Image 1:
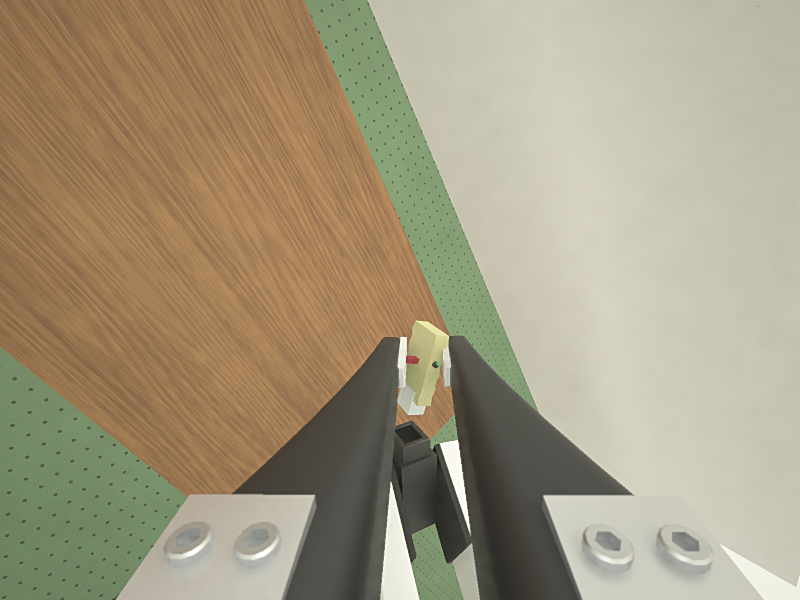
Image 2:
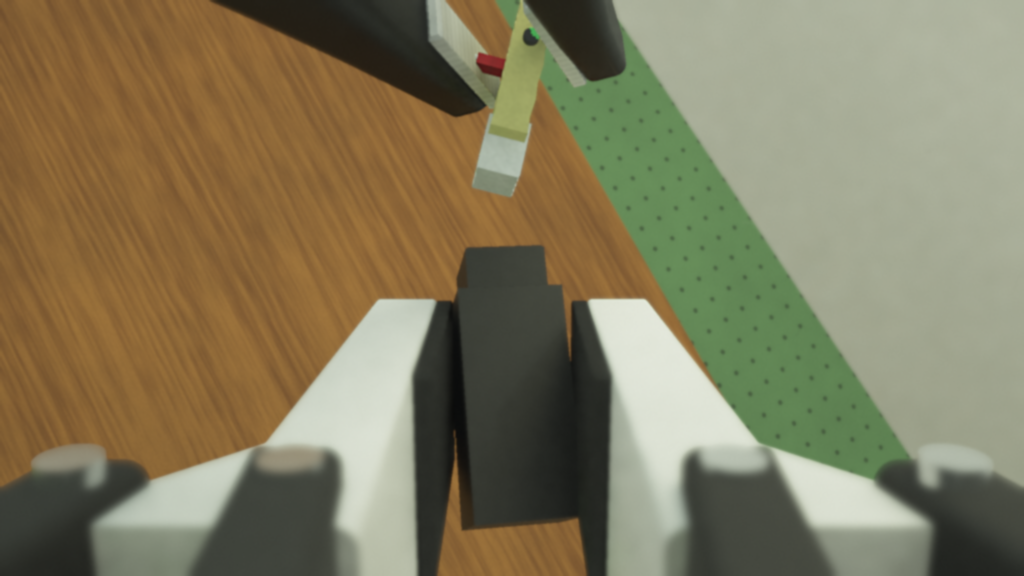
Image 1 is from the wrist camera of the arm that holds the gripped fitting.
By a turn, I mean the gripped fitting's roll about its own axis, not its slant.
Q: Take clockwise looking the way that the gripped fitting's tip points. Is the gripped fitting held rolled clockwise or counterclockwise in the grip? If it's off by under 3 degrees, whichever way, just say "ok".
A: Counterclockwise
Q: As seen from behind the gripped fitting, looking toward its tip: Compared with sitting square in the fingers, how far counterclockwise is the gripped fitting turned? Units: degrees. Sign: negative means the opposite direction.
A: 30
